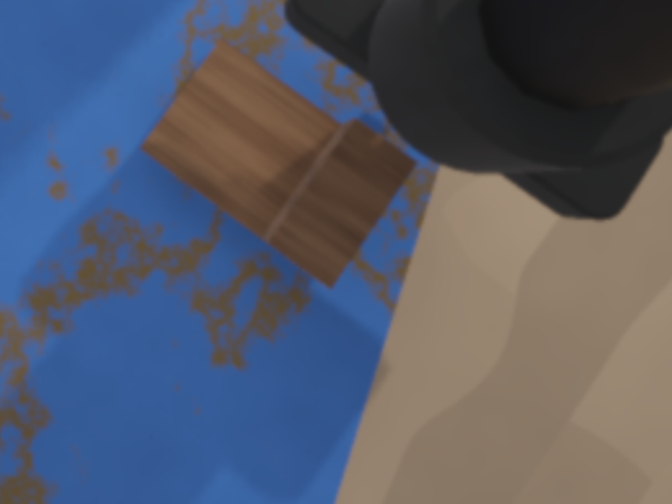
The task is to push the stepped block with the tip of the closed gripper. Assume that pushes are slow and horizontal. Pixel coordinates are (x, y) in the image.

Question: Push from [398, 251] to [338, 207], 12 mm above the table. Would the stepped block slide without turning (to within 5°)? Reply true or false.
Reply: true
